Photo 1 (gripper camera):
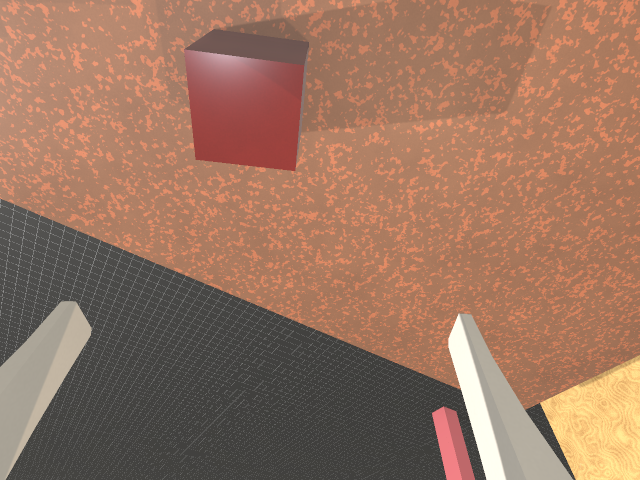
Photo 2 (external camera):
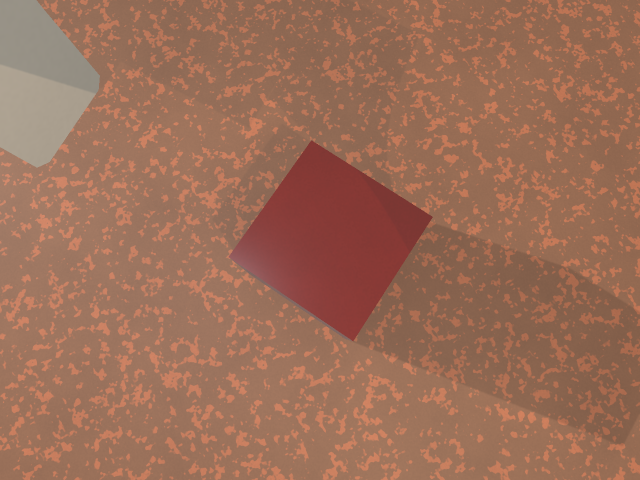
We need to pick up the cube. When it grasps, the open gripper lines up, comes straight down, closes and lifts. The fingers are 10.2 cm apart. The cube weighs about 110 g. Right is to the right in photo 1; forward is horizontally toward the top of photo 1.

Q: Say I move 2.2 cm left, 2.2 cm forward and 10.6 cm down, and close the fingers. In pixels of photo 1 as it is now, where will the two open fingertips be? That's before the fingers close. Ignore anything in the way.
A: (137, 104) and (355, 111)

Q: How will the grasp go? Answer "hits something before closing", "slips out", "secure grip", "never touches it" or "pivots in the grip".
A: secure grip
